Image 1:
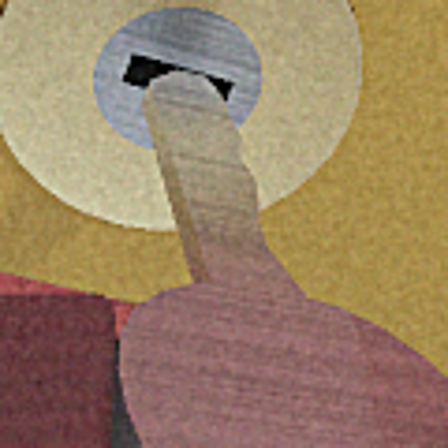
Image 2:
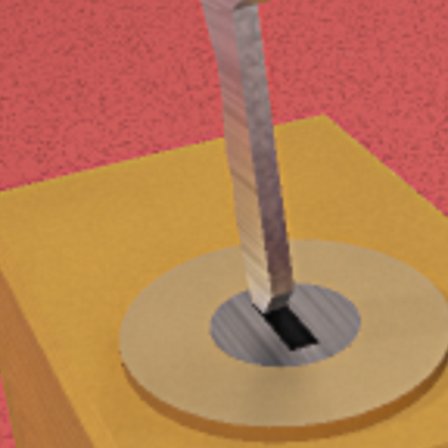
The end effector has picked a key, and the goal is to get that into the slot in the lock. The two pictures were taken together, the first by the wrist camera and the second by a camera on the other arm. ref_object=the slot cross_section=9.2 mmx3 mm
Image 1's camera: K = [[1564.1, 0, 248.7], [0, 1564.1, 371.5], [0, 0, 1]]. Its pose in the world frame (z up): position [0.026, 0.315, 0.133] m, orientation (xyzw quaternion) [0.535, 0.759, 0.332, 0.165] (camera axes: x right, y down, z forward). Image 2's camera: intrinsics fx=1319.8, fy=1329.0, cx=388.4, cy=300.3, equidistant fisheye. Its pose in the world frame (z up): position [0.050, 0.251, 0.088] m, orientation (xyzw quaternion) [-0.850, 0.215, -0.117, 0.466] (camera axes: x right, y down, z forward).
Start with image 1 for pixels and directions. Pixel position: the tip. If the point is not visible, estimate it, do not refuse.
(187, 84)
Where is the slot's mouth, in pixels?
(178, 81)
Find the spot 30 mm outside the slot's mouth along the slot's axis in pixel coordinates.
(208, 311)
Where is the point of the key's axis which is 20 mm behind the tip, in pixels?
(235, 227)
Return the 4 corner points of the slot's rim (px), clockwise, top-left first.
(132, 52), (234, 82), (221, 110), (121, 81)
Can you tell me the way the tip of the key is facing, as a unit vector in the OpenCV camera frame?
[-0.21, -0.66, 0.72]
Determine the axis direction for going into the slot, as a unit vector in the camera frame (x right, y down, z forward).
[-0.10, -0.68, 0.73]
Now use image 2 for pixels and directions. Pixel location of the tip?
(269, 304)
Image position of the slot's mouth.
(285, 323)
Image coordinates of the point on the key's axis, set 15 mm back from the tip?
(247, 156)
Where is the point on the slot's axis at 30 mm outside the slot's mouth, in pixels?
(270, 24)
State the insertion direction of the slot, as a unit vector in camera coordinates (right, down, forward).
[0.00, 0.84, 0.54]
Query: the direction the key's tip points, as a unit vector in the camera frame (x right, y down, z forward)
[0.09, 0.87, 0.48]
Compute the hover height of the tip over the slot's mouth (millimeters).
2.6 mm
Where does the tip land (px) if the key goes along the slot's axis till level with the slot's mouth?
(270, 327)
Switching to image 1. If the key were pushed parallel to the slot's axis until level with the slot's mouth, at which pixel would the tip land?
(184, 67)
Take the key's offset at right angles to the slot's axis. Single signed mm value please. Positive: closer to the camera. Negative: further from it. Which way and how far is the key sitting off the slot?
1.3
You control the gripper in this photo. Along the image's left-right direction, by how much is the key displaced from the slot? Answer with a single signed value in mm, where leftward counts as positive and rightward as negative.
-0.7 mm
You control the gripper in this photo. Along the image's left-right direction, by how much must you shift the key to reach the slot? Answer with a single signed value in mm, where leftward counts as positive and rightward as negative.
+0.7 mm
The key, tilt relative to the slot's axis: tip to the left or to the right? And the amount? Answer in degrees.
Left, 6°
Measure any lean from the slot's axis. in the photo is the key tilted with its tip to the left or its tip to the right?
left
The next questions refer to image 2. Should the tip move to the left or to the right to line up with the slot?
Right
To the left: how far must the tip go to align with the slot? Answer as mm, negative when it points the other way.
-1.4
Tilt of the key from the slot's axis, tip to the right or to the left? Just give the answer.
Right
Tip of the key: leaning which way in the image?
Right
